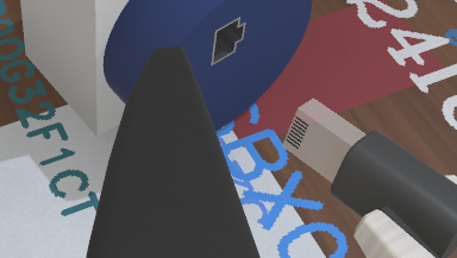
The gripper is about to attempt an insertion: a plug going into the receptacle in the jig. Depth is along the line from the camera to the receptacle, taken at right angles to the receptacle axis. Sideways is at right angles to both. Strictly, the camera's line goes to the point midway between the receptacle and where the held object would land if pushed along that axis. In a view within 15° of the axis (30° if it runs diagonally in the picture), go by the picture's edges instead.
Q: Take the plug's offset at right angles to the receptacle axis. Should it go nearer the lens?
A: No
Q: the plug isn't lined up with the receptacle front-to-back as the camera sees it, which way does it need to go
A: back, away from the camera
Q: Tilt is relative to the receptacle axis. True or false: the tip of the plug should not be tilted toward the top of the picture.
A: False
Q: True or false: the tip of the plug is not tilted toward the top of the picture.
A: True
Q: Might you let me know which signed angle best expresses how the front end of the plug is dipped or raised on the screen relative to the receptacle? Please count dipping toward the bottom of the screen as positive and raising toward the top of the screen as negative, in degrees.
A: +7°
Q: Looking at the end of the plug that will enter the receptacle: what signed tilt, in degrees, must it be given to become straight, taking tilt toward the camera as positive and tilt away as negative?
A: -4°
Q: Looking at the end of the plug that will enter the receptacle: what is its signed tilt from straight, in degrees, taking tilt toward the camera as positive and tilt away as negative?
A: 4°
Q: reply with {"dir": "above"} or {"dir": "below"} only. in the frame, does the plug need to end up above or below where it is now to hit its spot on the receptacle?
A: {"dir": "above"}
